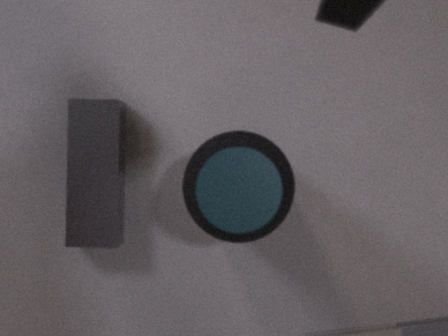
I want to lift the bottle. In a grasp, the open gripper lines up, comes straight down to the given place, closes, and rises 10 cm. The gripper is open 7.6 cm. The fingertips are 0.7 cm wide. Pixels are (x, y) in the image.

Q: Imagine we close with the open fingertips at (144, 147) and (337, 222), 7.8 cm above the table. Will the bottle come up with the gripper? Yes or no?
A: Yes
